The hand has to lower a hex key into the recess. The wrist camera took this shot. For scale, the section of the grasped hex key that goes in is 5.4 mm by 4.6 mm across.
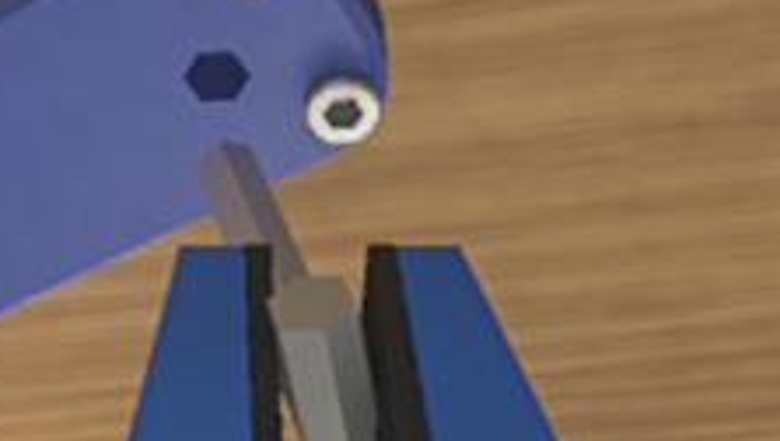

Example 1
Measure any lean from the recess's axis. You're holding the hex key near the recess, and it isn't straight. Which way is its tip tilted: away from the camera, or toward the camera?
away

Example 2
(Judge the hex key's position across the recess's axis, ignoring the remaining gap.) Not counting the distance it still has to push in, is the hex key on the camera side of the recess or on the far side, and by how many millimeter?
On the far side, 1.3 mm.

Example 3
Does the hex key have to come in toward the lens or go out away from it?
in

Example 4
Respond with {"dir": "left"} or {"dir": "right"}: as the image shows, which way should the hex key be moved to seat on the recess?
{"dir": "left"}

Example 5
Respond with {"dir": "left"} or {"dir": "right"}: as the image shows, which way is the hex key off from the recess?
{"dir": "right"}

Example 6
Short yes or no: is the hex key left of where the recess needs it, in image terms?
No

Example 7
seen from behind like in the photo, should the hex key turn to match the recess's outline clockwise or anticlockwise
anticlockwise

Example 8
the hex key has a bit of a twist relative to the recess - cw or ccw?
cw

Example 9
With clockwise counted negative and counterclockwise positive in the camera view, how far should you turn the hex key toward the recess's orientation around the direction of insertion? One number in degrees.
+21°

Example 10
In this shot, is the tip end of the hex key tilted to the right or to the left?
It's tilted to the left.

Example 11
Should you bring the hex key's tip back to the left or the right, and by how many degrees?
The right, 14°

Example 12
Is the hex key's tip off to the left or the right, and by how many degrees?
The left, 14°
